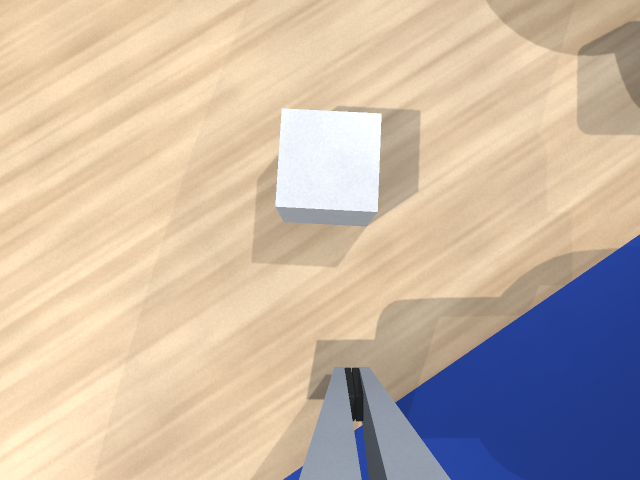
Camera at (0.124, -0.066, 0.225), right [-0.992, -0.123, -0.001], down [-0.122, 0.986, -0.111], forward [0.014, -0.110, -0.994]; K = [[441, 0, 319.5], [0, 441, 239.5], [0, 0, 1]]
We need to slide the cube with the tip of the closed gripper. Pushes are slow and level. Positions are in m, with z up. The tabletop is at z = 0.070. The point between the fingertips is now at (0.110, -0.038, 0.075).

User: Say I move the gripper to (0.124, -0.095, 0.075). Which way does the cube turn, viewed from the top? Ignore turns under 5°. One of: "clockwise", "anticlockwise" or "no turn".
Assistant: no turn

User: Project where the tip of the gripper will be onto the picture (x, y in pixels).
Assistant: (328, 204)

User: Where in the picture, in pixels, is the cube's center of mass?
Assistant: (328, 172)

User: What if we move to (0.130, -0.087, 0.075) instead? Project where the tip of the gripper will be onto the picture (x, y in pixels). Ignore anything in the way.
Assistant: (308, 223)

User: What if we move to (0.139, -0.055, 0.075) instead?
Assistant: (272, 314)

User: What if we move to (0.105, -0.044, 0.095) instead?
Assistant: (374, 373)
